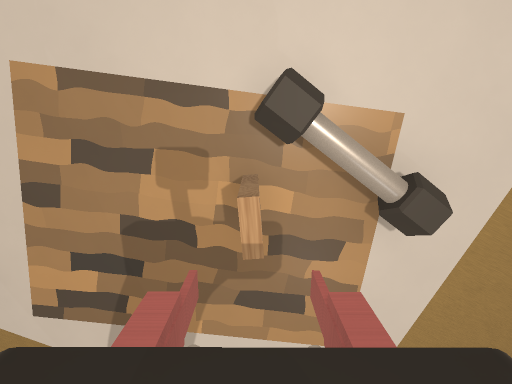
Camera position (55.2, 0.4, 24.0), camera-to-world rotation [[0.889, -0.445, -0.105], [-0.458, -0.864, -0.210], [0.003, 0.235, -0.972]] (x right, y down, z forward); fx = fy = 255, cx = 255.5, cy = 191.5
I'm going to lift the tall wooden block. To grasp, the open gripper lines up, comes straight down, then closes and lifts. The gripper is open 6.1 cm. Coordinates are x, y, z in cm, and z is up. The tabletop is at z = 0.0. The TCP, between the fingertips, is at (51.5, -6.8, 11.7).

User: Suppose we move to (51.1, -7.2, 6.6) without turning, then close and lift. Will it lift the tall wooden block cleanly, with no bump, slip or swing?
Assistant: Yes

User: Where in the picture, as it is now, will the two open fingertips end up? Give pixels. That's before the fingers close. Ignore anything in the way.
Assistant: (211, 249) and (293, 250)

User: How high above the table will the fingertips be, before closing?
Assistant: 6.6 cm
